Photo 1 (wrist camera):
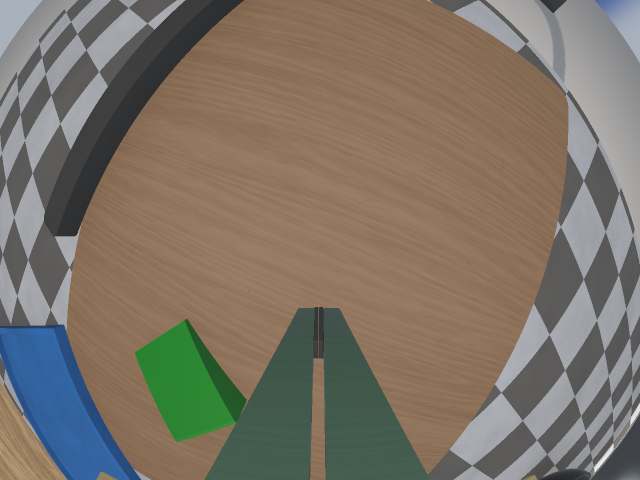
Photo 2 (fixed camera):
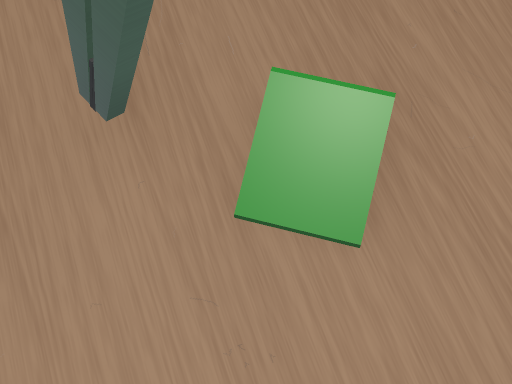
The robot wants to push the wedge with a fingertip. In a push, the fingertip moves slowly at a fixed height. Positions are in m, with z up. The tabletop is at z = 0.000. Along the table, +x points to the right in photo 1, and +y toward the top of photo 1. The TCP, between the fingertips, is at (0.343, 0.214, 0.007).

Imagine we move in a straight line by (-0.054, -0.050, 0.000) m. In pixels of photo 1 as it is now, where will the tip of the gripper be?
(213, 400)

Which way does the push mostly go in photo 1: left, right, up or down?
left

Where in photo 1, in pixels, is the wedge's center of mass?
(189, 392)

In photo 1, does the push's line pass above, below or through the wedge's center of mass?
Below it

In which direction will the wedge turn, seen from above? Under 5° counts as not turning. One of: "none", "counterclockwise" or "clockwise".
clockwise

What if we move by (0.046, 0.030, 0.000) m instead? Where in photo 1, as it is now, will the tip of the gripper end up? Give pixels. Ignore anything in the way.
(425, 244)

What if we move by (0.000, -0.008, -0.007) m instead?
(318, 326)

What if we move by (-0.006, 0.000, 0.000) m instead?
(304, 314)
